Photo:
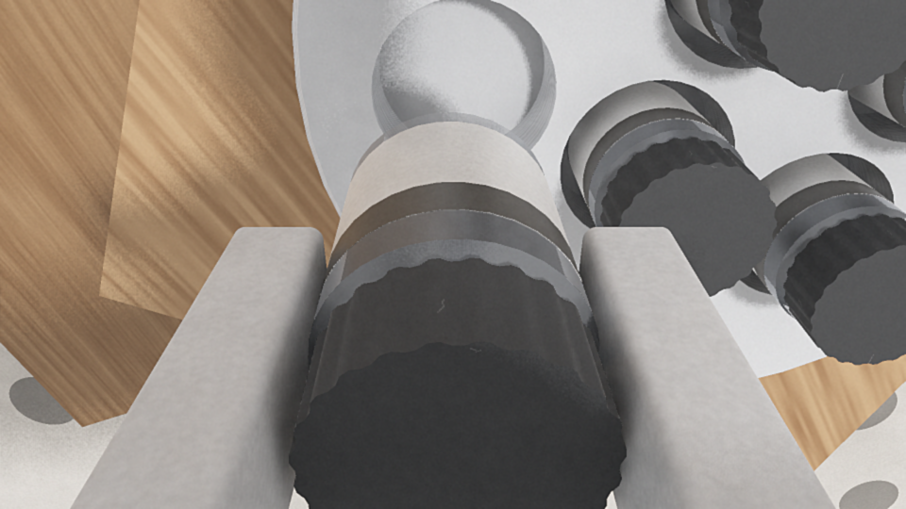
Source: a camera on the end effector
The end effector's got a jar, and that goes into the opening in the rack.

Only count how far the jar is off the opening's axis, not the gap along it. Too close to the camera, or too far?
Too far.

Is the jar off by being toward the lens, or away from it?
Away from the lens, 4 mm.

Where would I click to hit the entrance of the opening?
[464, 94]

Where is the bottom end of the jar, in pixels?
[448, 203]

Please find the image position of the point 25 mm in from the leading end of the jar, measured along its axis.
[451, 295]

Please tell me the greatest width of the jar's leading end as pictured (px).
171

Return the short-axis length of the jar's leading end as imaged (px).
153

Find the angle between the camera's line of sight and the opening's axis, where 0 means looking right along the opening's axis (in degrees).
17

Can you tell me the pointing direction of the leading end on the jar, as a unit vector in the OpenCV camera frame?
[-0.02, -0.52, 0.85]

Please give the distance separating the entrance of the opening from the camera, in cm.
13.9 cm

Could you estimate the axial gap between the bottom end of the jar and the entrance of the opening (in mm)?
44
